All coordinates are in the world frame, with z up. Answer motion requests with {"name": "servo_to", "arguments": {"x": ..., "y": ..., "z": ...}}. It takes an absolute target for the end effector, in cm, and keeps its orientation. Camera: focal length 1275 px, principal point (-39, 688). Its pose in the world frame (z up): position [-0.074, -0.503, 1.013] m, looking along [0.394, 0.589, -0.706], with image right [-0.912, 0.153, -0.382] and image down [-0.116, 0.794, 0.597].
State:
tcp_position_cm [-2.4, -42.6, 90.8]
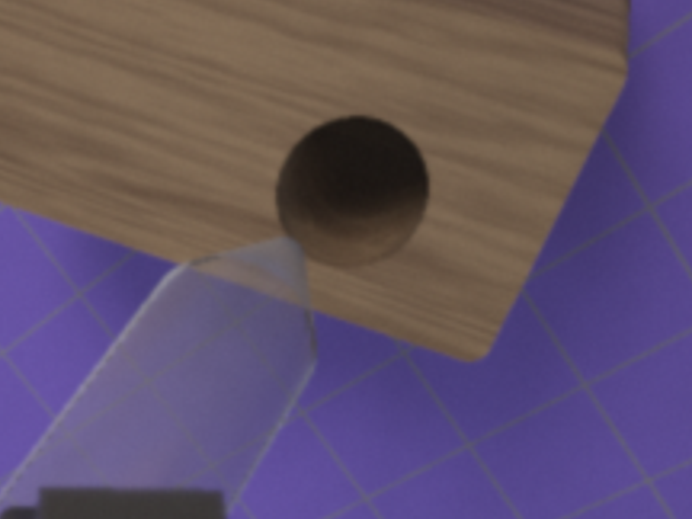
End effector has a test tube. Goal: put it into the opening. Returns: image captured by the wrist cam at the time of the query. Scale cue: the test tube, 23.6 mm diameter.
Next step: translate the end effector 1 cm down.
{"name": "servo_to", "arguments": {"x": -2.4, "y": -42.6, "z": 89.8}}
